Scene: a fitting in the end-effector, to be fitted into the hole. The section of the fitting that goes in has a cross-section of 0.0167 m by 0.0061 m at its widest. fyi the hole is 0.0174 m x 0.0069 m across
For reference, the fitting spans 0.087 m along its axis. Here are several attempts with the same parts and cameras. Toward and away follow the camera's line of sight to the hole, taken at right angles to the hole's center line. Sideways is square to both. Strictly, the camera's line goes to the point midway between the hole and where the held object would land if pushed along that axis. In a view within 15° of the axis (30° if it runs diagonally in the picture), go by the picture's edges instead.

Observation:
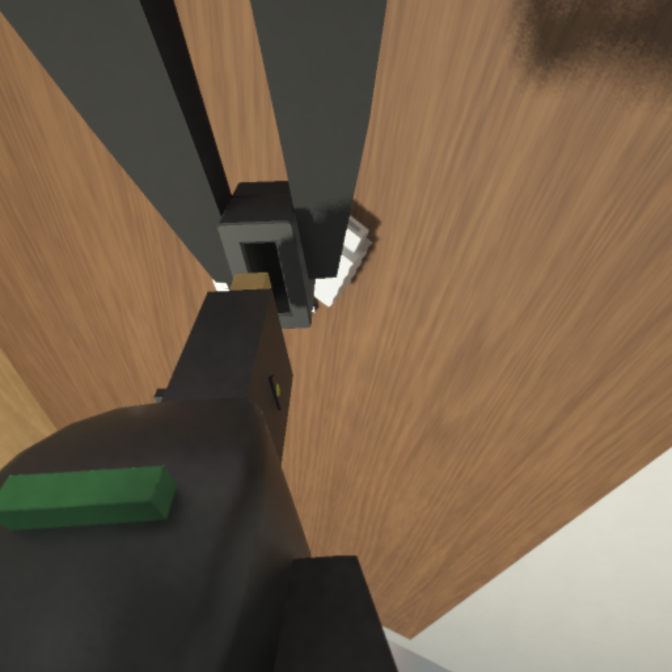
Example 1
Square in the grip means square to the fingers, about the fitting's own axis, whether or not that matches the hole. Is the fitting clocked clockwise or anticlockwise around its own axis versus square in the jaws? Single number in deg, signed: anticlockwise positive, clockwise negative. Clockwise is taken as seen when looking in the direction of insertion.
0
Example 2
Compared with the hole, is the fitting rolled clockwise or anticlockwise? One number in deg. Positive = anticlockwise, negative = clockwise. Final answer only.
0
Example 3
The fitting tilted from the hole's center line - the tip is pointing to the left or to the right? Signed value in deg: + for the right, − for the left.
0
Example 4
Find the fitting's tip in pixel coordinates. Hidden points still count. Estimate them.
(263, 300)
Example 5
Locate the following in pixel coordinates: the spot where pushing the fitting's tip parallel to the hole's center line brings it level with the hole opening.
(268, 281)
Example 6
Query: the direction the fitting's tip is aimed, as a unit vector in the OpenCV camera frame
[-0.07, -0.74, 0.67]

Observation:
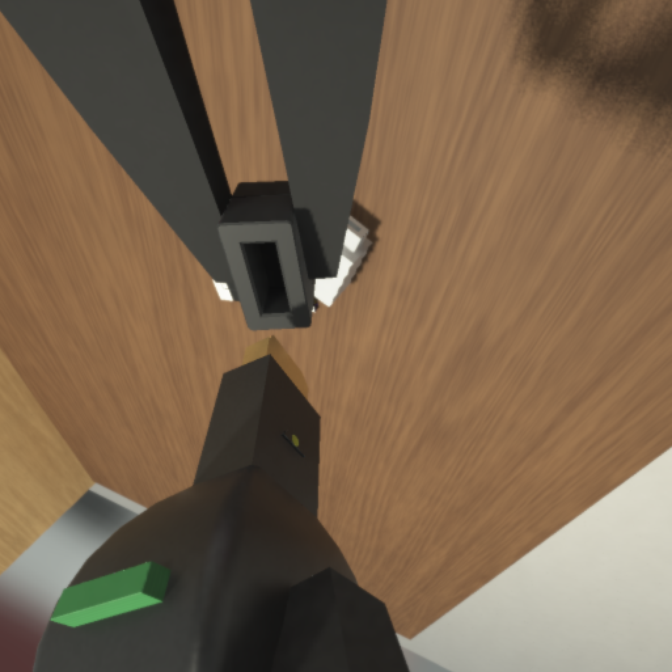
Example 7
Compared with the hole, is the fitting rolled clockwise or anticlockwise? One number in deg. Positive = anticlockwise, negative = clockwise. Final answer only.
21
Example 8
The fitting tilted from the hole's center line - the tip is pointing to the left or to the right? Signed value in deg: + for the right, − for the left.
-1
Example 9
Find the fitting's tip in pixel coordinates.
(280, 357)
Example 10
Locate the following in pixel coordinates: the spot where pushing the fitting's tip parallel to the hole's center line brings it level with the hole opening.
(284, 336)
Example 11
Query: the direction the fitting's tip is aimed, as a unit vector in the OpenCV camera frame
[-0.10, -0.73, 0.68]

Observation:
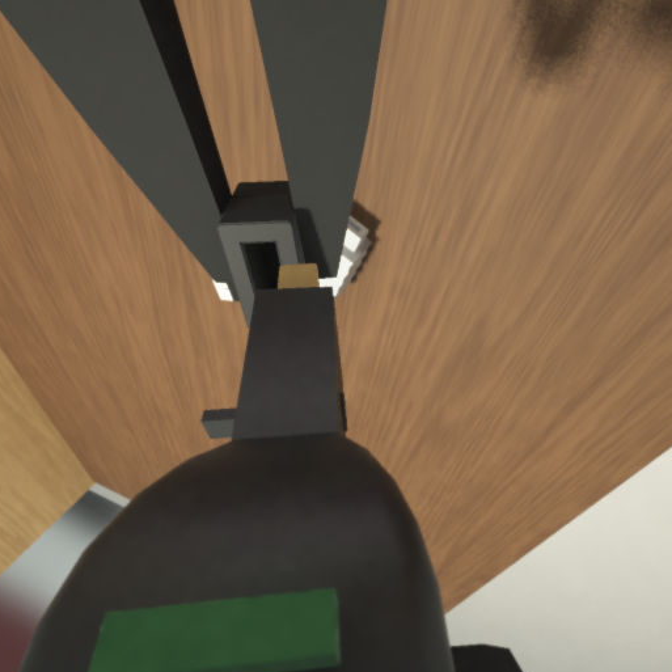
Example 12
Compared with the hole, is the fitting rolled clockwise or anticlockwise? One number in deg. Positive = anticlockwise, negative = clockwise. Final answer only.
-1
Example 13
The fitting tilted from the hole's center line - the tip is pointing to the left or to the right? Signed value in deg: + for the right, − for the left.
-3
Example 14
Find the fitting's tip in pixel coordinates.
(306, 295)
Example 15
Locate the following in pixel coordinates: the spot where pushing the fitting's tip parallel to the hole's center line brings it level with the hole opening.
(311, 248)
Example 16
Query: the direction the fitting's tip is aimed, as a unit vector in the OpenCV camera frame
[-0.11, -0.77, 0.63]

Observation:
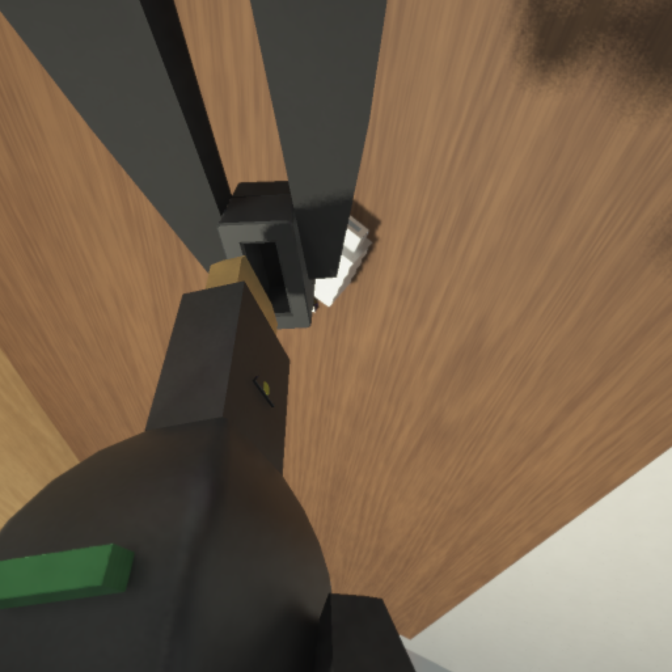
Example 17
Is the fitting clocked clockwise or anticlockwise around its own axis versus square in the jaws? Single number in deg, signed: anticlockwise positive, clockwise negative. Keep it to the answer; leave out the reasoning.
30
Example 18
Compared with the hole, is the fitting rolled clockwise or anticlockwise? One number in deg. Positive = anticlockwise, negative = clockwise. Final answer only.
10
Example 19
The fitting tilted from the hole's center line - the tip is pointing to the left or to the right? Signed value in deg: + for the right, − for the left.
-5
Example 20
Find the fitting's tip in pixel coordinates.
(248, 283)
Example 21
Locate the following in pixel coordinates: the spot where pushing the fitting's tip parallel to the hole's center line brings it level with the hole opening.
(254, 264)
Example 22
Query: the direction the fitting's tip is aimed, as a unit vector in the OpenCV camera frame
[-0.09, -0.83, 0.54]
